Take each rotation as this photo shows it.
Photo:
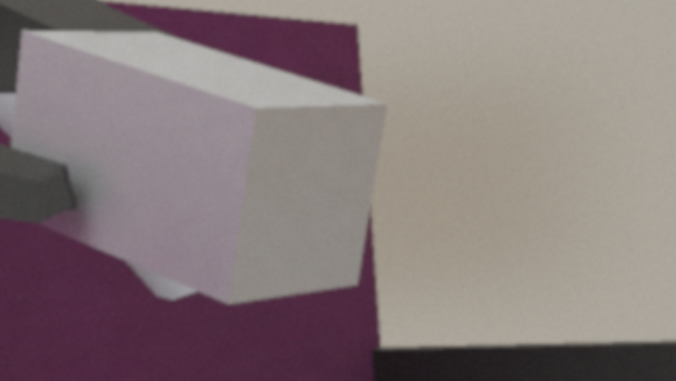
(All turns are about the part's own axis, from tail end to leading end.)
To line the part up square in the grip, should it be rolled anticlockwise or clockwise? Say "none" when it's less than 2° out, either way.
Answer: Anticlockwise
